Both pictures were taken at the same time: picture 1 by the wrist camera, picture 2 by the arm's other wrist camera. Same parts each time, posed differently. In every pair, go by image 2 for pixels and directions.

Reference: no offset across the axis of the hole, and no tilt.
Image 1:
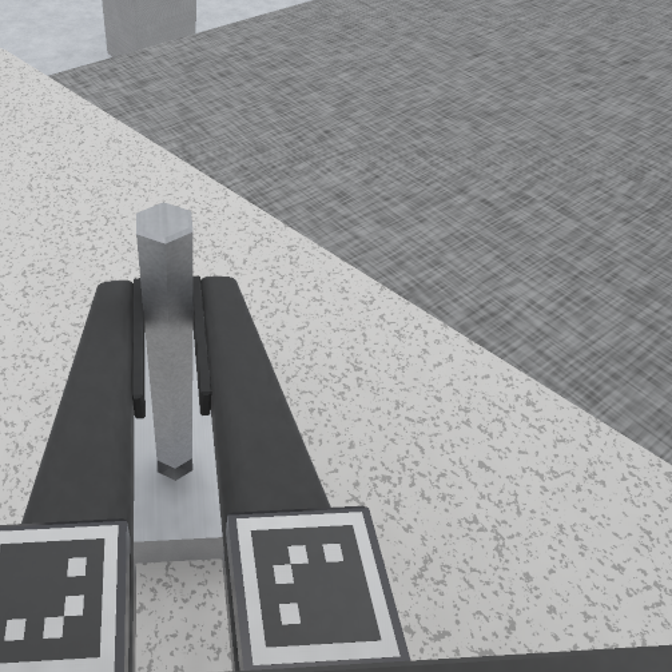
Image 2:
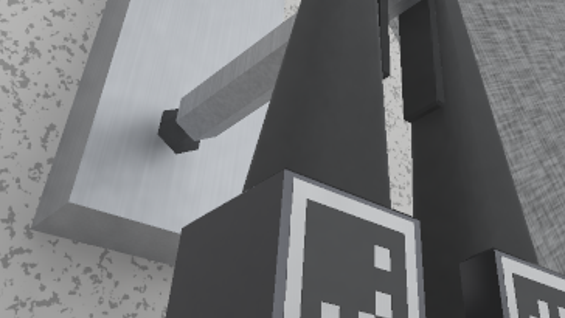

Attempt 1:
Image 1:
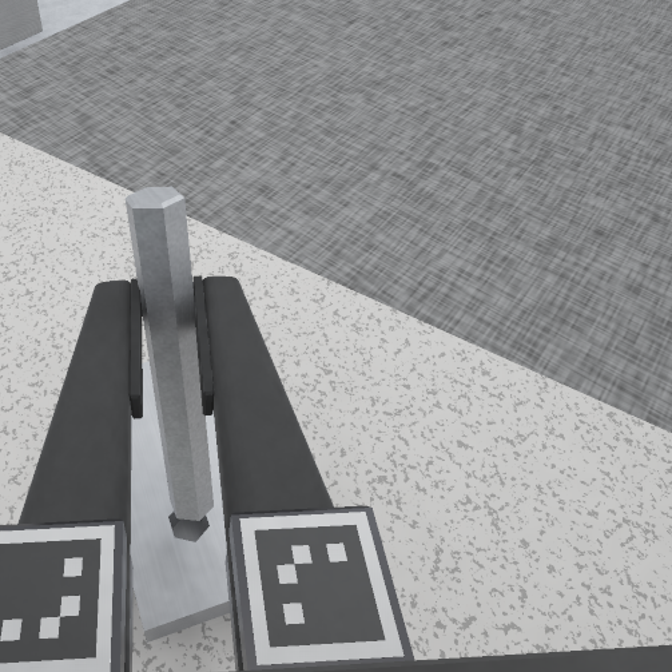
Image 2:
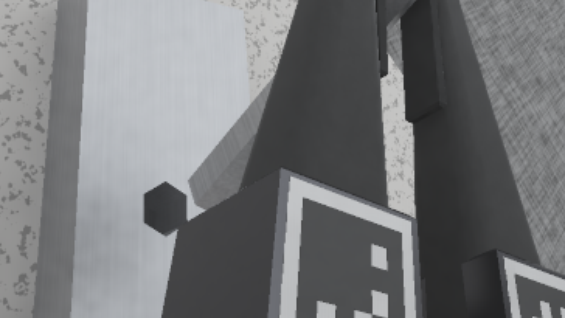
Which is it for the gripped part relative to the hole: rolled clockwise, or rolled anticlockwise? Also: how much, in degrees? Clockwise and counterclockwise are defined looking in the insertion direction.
anticlockwise, 1.3 deg
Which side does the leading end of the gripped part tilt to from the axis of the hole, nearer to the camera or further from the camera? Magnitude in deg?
nearer, 9.7 deg
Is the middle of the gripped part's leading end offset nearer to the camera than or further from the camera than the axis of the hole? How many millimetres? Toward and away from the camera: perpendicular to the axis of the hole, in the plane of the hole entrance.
nearer, 1 mm
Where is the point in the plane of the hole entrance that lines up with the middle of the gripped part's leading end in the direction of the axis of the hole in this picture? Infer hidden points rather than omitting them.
(166, 216)
